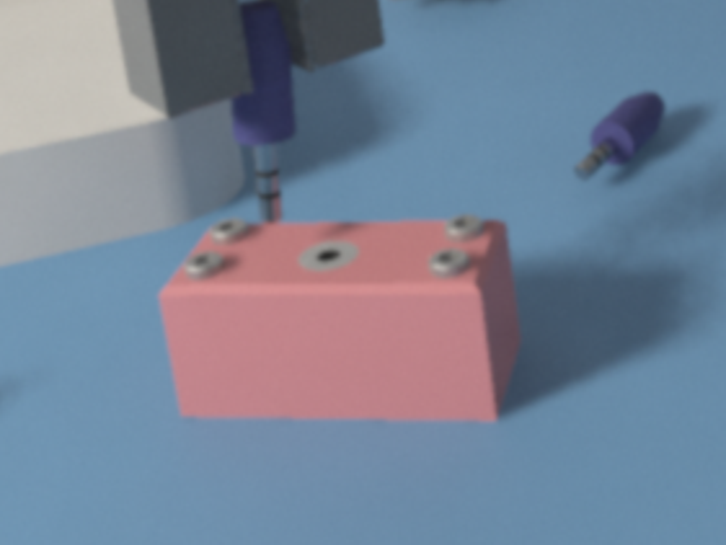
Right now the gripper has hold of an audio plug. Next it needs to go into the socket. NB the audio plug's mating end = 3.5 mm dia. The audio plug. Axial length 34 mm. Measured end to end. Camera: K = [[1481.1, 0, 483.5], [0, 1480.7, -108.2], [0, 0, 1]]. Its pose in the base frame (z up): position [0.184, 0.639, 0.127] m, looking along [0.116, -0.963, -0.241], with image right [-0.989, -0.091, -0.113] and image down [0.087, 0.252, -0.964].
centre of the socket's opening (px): (328, 255)
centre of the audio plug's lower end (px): (271, 221)
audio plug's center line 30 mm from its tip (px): (257, 32)
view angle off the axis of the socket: 63°
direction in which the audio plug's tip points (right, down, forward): [0.04, 0.98, 0.19]
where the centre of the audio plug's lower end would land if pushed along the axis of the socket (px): (276, 253)
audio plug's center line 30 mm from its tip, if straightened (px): (241, 37)
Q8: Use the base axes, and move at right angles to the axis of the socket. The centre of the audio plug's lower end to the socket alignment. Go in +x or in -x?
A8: -x
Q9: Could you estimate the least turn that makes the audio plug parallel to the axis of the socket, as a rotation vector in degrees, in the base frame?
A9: [-3, 4, 0]
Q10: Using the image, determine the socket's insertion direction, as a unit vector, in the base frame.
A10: [0.00, 0.00, -1.00]
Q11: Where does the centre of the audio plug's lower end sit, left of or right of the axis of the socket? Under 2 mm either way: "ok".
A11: left
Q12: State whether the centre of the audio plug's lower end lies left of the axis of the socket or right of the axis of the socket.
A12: left
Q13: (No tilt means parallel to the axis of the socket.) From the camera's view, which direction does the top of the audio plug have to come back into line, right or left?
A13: Left
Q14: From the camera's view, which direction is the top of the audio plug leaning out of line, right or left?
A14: Right
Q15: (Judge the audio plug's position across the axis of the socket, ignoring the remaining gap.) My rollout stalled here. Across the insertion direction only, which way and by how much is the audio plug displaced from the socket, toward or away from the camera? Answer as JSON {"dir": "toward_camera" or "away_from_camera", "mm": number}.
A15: {"dir": "away_from_camera", "mm": 4}
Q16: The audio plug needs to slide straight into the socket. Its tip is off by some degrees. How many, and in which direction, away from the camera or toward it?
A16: 2 degrees, toward the camera.
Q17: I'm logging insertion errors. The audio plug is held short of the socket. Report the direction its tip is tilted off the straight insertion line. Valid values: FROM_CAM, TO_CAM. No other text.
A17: TO_CAM
